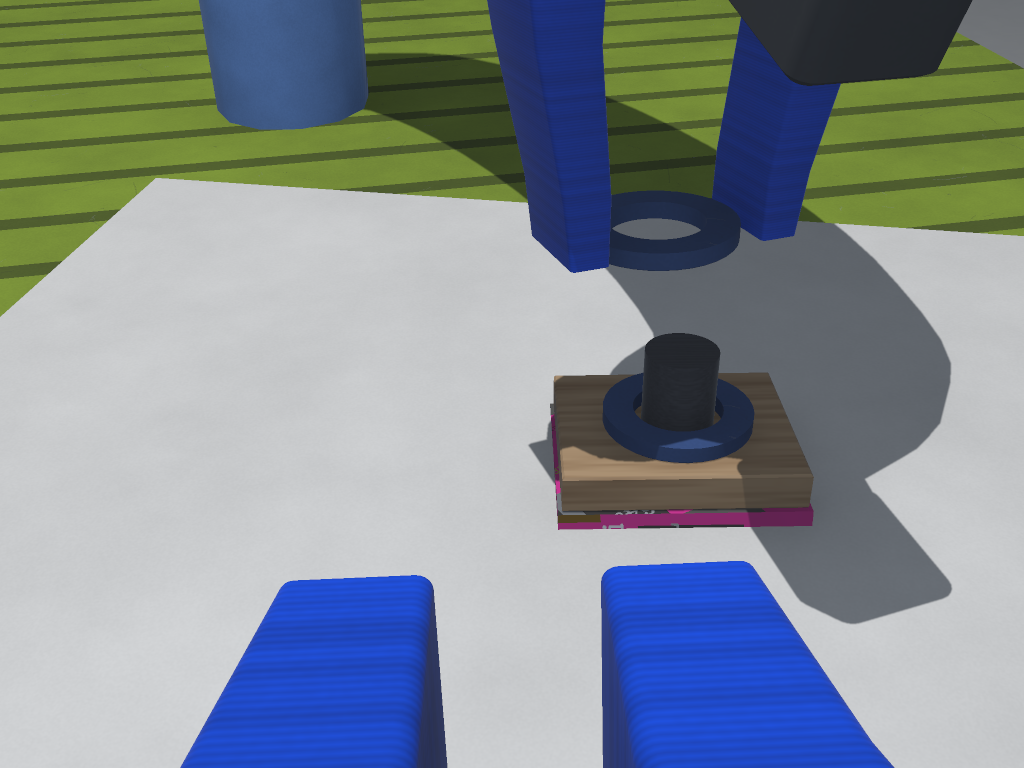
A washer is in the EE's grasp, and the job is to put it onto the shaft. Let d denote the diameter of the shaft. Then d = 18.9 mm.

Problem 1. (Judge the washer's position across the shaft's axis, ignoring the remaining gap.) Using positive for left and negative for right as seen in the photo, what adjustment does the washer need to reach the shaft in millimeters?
-8.3 mm

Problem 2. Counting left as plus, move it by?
-8.3 mm

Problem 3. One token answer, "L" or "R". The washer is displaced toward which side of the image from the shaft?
L
